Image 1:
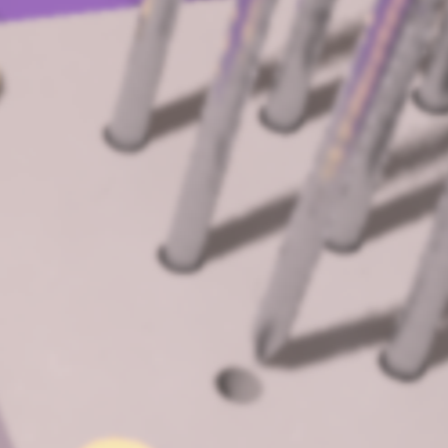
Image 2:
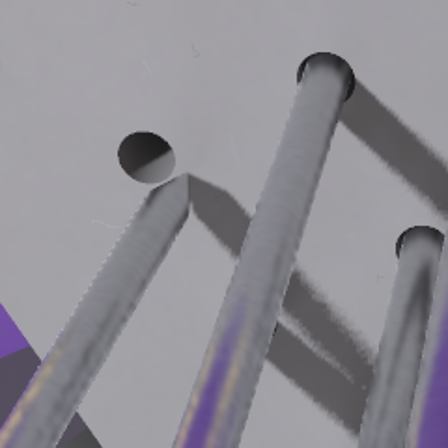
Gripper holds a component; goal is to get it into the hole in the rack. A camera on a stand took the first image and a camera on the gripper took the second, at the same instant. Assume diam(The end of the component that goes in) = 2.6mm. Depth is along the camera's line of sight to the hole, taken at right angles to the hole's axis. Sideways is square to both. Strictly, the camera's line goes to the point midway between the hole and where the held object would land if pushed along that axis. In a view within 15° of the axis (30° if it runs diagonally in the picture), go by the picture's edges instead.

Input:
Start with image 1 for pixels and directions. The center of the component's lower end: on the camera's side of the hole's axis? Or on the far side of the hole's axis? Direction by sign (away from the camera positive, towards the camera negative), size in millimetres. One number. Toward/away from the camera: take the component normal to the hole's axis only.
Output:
2
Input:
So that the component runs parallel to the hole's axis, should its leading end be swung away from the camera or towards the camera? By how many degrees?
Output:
towards, 5°
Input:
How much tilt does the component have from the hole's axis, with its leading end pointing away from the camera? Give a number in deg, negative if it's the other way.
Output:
5
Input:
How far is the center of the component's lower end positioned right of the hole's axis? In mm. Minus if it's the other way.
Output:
1
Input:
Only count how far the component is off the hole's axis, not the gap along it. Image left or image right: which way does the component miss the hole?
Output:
Image right
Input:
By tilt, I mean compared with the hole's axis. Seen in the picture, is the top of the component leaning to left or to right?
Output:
right
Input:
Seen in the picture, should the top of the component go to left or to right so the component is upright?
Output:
left
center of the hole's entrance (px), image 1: (238, 385)
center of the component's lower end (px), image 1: (257, 363)
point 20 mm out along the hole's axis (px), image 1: (305, 180)
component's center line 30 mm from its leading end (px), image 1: (366, 80)
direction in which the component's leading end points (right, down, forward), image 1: [-0.03, 0.60, 0.80]
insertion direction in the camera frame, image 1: [-0.03, 0.67, 0.74]
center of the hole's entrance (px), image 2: (146, 157)
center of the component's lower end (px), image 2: (185, 175)
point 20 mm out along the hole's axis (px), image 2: (63, 337)
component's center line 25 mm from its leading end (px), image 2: (39, 418)
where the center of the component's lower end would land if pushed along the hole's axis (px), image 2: (186, 174)
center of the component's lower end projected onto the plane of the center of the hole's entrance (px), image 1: (256, 365)
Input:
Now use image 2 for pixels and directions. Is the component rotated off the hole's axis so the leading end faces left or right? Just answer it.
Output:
right
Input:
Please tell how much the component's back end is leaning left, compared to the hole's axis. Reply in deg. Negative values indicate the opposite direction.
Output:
4
